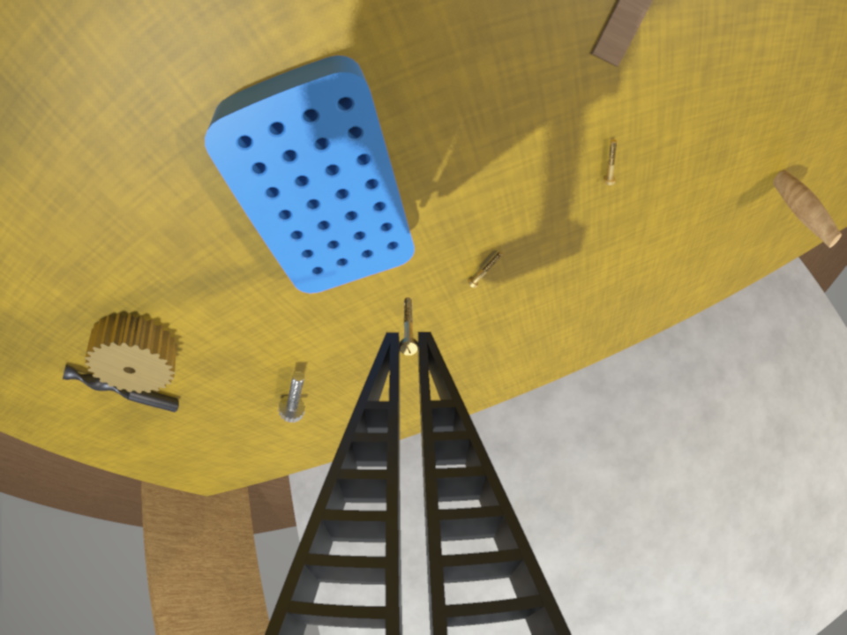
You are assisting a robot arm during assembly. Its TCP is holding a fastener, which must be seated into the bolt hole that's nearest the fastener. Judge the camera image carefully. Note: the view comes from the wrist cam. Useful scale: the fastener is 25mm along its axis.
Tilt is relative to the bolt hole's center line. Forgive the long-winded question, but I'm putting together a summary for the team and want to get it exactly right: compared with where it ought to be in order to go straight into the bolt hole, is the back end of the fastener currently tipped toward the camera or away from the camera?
Toward
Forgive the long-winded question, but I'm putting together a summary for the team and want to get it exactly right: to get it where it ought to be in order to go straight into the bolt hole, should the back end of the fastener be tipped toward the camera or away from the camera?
Away
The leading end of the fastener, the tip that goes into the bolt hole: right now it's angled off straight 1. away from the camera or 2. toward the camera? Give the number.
1
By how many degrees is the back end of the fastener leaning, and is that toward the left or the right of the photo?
9°, toward the left.
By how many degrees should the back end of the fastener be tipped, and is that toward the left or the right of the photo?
9°, toward the right.
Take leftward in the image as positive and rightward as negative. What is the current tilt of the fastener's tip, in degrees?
-9°
